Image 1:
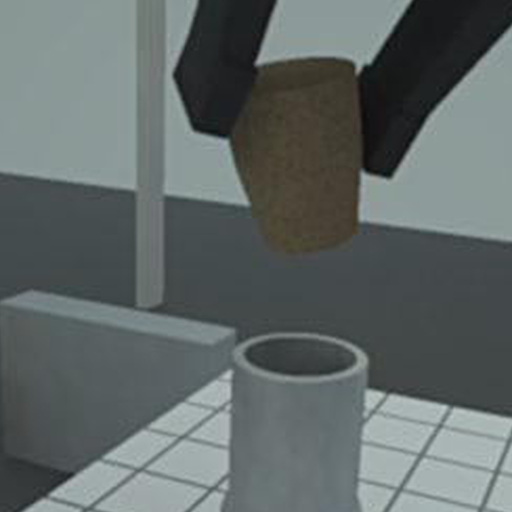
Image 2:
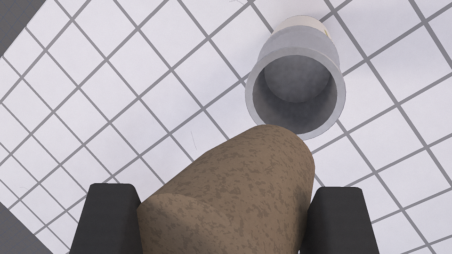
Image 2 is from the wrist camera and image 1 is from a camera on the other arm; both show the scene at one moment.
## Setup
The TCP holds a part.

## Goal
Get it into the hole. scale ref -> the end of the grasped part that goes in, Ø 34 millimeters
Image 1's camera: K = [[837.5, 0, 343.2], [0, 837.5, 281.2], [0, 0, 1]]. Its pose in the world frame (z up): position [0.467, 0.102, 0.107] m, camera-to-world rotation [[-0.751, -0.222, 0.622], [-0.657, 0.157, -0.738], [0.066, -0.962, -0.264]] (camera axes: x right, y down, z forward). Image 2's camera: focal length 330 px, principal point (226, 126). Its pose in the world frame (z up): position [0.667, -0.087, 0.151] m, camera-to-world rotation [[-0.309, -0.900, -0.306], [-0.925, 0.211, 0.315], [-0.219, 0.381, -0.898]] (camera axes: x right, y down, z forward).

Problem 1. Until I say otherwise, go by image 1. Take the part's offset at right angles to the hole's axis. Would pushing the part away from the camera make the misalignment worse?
No

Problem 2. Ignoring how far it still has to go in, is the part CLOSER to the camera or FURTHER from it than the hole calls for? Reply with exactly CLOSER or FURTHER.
CLOSER

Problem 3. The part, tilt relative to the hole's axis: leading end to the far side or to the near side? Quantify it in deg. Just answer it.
Far side, 11.5 degrees

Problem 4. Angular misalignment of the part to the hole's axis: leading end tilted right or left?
Right

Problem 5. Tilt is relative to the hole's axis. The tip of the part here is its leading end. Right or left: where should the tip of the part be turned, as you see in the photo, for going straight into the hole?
left
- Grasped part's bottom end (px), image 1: (310, 232)
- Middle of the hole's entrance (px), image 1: (300, 355)
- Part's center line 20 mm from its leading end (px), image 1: (299, 164)
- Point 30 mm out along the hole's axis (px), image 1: (306, 258)
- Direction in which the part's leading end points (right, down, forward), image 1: [0.13, 0.88, 0.45]
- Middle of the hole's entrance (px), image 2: (293, 96)
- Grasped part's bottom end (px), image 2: (273, 162)
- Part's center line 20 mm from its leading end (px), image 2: (246, 199)
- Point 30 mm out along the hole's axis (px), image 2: (290, 123)
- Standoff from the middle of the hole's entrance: 40.0 mm
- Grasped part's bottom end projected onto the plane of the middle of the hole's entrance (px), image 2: (282, 117)
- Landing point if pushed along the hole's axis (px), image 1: (303, 368)

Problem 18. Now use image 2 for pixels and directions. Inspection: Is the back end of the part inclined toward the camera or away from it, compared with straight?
The back end is inclined 5.7° away from the camera.

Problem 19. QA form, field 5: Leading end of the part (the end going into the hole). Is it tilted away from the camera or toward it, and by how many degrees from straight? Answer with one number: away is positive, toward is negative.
-5.7°
